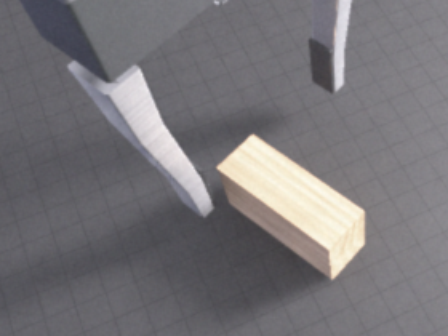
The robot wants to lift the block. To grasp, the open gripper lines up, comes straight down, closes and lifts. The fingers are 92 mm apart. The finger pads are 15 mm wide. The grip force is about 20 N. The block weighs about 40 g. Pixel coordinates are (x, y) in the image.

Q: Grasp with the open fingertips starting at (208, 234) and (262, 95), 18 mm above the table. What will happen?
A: It slips out as the fingers close.
